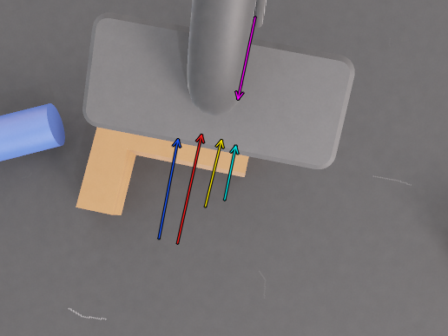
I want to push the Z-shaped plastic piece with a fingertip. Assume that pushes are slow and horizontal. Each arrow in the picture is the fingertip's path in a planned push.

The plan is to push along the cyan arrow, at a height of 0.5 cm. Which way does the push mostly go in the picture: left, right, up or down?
up

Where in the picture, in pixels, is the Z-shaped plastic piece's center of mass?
(175, 143)

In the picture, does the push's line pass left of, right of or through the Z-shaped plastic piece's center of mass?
Right of it

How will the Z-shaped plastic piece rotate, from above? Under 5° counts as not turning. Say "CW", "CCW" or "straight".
CCW
